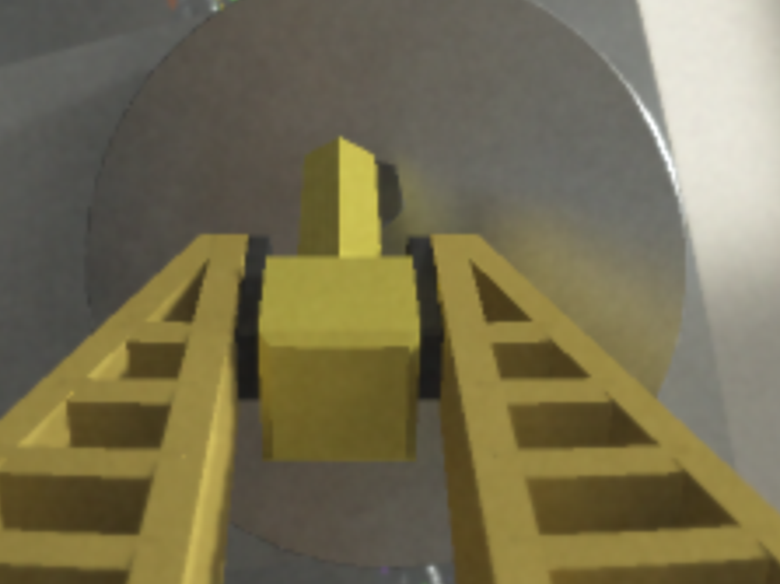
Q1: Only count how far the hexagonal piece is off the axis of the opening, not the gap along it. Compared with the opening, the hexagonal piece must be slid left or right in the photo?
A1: Right
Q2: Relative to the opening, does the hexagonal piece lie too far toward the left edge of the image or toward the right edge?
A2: It lies too far toward the left edge.
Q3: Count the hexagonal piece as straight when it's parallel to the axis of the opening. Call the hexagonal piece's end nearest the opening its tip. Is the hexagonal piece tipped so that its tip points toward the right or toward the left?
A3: Its tip points toward the left.
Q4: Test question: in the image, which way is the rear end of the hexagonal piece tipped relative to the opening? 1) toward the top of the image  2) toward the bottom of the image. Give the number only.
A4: 2
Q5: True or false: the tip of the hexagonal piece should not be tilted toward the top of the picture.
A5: True
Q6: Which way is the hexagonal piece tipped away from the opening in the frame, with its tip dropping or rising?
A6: rising
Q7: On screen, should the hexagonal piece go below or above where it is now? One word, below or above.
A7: below
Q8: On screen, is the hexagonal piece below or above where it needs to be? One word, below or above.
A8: above
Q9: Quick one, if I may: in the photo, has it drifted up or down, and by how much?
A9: Up, 3 mm
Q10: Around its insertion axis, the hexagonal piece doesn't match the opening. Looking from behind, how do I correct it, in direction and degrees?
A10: Counter-clockwise by 14.4°
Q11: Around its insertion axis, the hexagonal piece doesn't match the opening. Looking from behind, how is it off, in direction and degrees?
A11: Clockwise by 14.4°
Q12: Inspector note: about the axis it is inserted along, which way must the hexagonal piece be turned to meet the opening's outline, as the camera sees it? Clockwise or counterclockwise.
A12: counterclockwise
